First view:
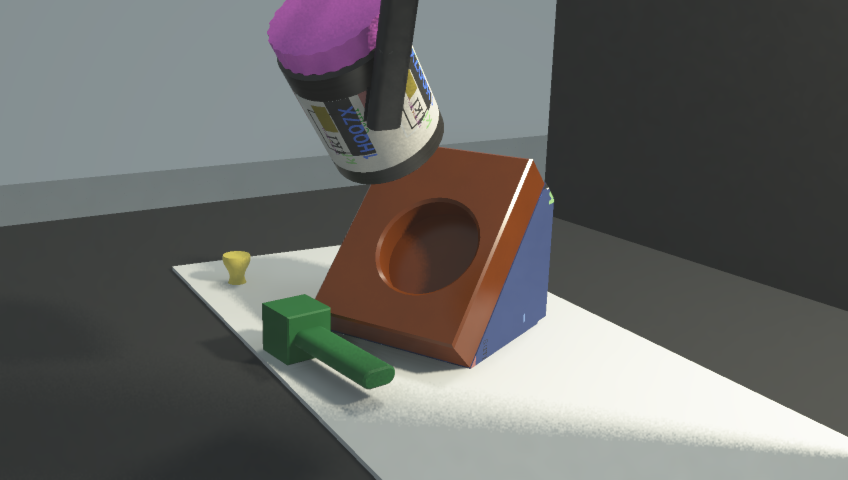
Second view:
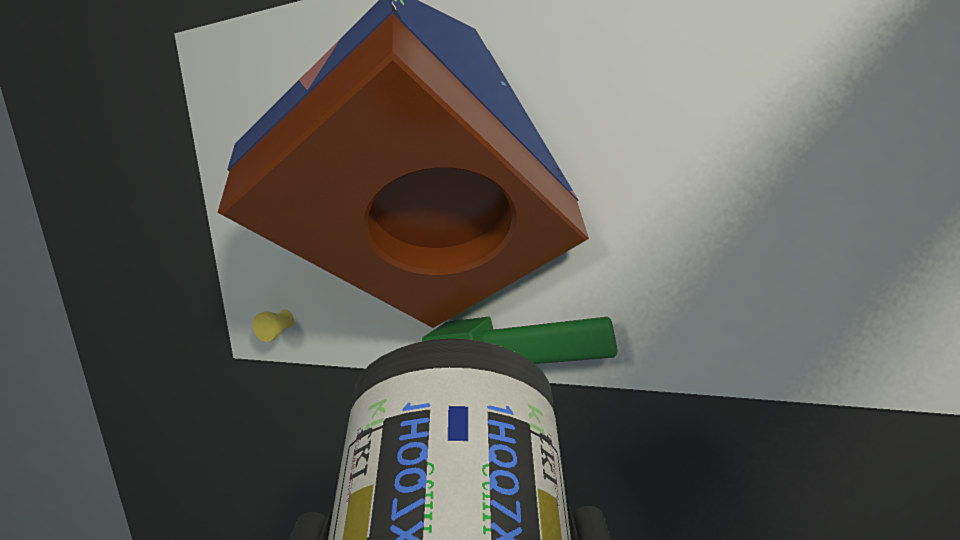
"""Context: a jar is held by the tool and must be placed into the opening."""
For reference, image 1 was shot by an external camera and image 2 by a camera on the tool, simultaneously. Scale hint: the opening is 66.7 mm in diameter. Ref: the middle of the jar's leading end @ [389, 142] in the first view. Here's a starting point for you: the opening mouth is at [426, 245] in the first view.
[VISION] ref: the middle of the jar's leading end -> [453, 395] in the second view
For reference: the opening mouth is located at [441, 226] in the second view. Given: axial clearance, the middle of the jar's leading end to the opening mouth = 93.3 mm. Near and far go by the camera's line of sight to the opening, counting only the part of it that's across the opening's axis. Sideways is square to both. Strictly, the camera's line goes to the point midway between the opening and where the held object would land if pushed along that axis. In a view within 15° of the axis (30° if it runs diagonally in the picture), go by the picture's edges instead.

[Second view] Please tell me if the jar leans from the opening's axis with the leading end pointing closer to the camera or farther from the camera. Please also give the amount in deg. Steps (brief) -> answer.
If it were straight, the jar would be seen about 64° from end-on
It's seen about 58° from end-on
Its back end leans 64 - 58 = 6° closer to the camera, so its leading end points farther from the camera
=> 6 deg farther
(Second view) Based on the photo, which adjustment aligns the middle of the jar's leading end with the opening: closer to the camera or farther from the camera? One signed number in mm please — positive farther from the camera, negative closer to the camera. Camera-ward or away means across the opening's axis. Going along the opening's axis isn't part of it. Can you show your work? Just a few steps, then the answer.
The second view: leading end at [453, 395], opening at [441, 226]
The first view: leading end at [389, 142], opening at [426, 245]
Let g be the gap along the axis, d the offset away from the second view's camera, and s the offset to the right in the second view
s ≈ -0.6 mm
In the second view it looks 55.4 mm out along the axis: 0.72 g + 0.7 d = 55.4
In the first view it looks 16.8 mm across the axis (right is positive): -1.0 d - 0.06 s = 16.8
Solving: g = 93.2 mm, d = -16.8 mm
=> 16.8
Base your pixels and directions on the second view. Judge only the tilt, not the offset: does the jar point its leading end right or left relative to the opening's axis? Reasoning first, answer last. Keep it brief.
Leading end at [453, 395]
30 mm back along its center line: [451, 485]
If it were straight, that would be at [461, 488]
The difference has a component of 9.3 px left
At about 3.44 px/mm, that's 9.3 / 3.44 = 2.7 mm
Its back end leans asin(2.7 / 30) = 5° that way, so its leading end points right
=> right
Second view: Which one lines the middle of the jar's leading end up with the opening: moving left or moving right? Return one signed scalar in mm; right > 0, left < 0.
0.6
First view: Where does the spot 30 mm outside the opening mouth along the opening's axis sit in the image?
[408, 220]
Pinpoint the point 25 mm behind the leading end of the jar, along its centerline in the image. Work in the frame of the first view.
[373, 110]
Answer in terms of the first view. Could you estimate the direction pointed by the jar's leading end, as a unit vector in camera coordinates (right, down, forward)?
[0.31, 0.61, 0.72]
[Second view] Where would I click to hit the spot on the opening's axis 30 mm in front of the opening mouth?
[445, 277]
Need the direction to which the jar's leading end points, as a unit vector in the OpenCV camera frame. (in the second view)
[-0.02, -0.70, 0.72]
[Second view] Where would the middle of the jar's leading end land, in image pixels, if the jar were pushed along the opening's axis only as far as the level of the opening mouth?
[437, 200]
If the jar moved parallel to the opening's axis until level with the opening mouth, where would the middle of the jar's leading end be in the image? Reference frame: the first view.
[448, 229]
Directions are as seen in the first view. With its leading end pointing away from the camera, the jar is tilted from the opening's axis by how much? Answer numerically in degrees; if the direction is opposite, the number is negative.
-5
